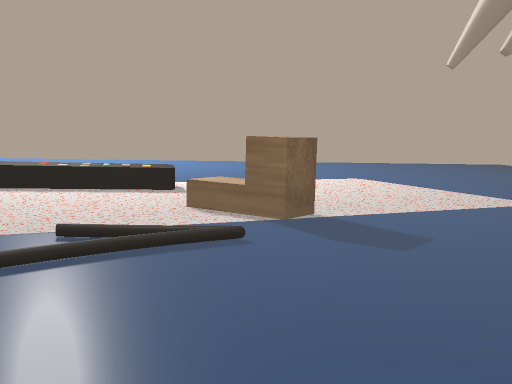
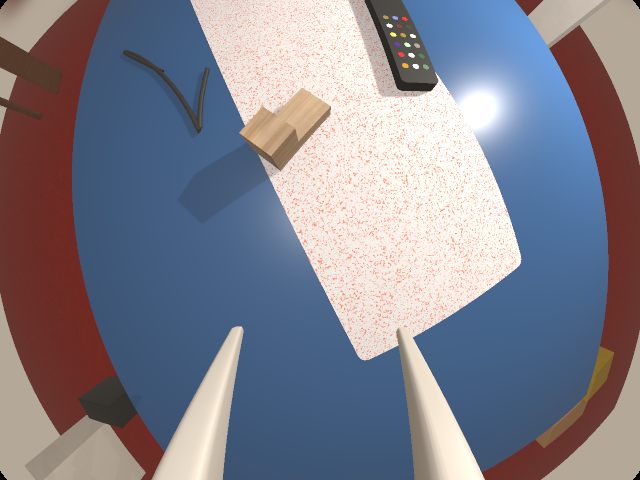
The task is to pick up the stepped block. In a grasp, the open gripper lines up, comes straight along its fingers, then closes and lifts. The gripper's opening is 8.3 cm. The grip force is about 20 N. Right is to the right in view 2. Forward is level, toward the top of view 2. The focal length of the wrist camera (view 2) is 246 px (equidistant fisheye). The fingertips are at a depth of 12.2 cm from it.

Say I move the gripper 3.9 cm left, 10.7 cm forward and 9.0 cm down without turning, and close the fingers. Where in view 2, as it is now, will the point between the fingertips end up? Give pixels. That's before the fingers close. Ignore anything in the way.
(275, 169)

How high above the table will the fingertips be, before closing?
0.9 cm

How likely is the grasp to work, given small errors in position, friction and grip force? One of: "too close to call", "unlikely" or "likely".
unlikely
